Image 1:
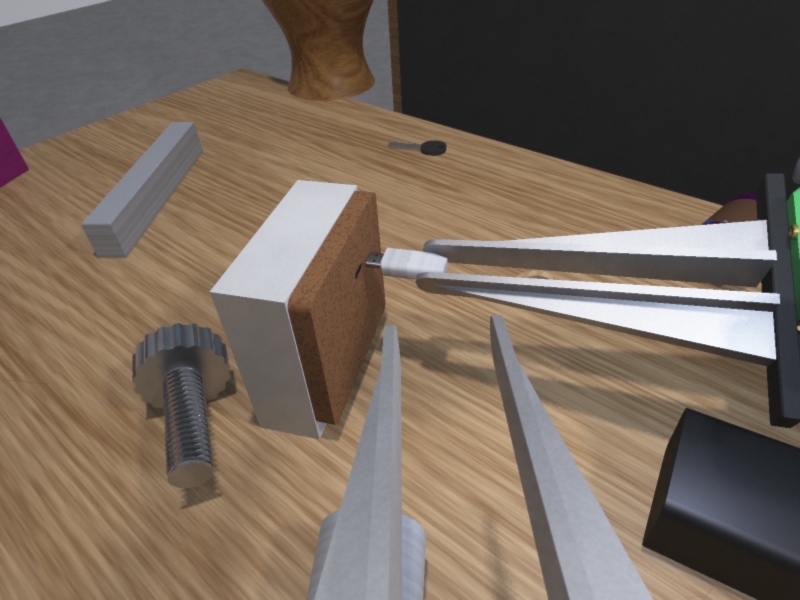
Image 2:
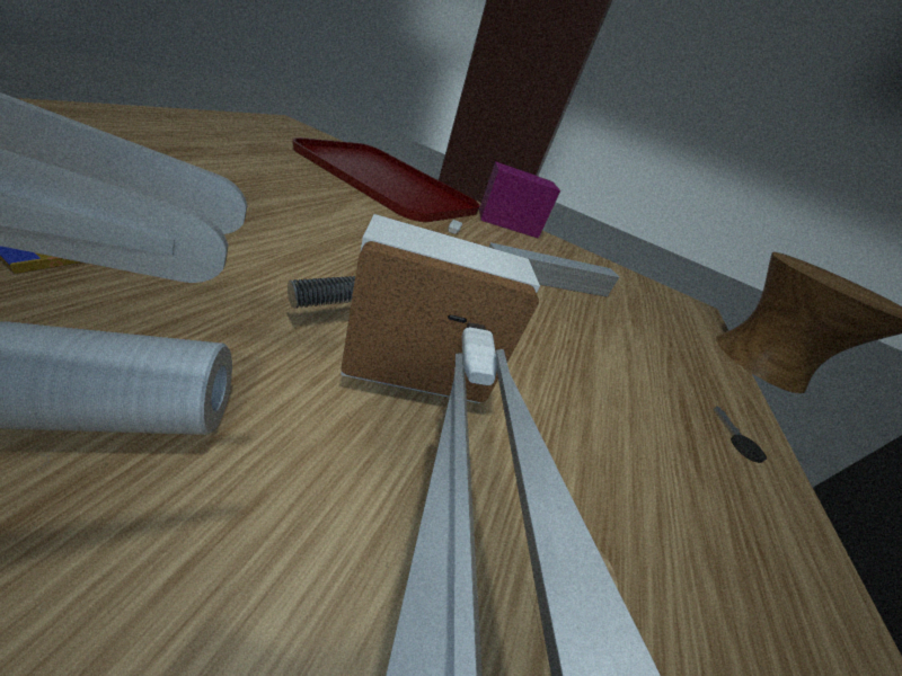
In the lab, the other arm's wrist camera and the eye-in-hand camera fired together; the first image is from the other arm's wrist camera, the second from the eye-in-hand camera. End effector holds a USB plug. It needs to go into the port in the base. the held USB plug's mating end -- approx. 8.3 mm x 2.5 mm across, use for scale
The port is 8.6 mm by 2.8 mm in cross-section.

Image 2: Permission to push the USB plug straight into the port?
No. Twist the USB plug 4° clockwise, as seen from its tail end. Move the USB plug 7.7 mm left and 3.2 mm to the near side. Then push it straight in.
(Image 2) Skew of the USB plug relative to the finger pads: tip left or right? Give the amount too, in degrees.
0°
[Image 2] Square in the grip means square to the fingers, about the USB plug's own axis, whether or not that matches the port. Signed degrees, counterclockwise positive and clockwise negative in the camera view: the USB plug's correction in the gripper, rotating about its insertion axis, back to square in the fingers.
20°
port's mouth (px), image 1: [358, 271]
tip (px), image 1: [368, 259]
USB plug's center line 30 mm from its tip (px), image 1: [439, 268]
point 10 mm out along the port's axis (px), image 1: [382, 274]
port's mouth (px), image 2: [457, 318]
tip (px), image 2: [475, 325]
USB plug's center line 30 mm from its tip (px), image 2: [481, 373]
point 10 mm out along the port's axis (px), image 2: [457, 332]
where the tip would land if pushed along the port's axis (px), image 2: [475, 323]
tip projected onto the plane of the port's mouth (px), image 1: [364, 258]
